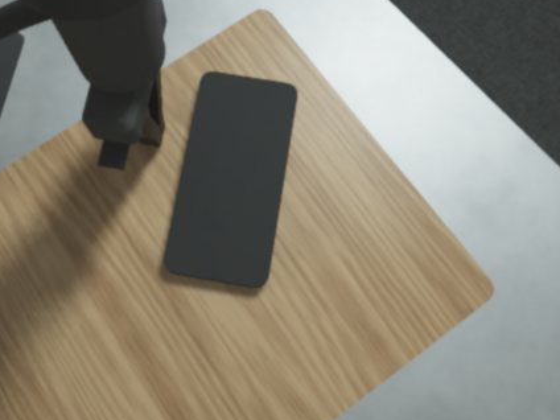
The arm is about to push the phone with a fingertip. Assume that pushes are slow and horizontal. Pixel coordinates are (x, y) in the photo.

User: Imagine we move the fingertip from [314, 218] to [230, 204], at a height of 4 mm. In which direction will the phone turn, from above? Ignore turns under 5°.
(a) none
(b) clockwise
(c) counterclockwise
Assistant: b
